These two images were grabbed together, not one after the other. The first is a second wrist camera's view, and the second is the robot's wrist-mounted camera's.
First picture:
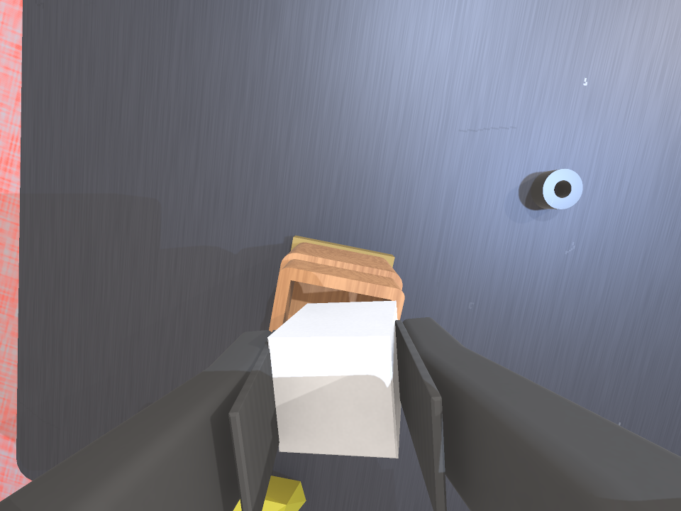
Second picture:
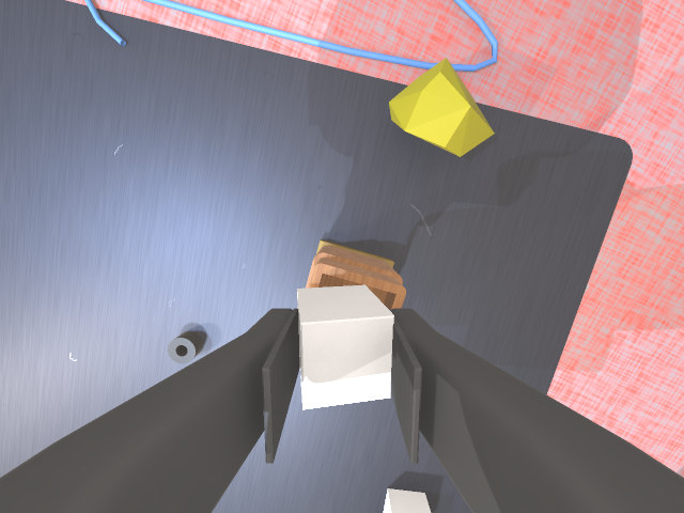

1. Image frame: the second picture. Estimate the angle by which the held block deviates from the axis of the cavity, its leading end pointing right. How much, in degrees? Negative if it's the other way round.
-11
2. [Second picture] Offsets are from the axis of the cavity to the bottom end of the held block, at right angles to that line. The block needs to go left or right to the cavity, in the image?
Right
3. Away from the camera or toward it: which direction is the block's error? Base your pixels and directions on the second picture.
Toward the camera.
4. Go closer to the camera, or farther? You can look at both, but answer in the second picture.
Farther.
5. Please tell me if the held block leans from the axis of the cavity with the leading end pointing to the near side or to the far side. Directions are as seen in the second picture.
Near side
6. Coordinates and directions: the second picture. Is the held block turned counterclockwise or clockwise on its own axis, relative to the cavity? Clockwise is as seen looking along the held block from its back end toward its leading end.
Counterclockwise
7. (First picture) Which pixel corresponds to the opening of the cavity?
[331, 338]
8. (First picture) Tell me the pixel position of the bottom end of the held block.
[354, 345]
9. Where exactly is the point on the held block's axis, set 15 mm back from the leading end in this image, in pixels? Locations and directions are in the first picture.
[344, 367]
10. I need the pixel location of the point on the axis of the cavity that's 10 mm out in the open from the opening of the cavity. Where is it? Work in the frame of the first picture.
[330, 352]
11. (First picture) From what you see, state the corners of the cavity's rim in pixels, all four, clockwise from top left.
[290, 280], [391, 299], [370, 394], [273, 375]
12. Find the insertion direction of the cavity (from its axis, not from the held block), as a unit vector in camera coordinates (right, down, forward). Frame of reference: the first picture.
[0.00, -0.14, 0.99]
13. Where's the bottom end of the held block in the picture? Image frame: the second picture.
[331, 318]
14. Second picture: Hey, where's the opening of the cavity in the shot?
[348, 319]
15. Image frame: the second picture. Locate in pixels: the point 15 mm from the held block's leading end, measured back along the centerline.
[339, 337]
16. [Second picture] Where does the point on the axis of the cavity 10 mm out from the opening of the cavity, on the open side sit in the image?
[349, 329]
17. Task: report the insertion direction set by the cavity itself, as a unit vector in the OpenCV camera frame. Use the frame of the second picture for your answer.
[0.00, -0.14, 0.99]
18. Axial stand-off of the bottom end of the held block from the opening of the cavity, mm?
3.0 mm
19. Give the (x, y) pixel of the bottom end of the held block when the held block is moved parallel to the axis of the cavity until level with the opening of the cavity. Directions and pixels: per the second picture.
[332, 315]
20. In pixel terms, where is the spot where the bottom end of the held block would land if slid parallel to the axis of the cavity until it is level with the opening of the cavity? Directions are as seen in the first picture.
[353, 341]
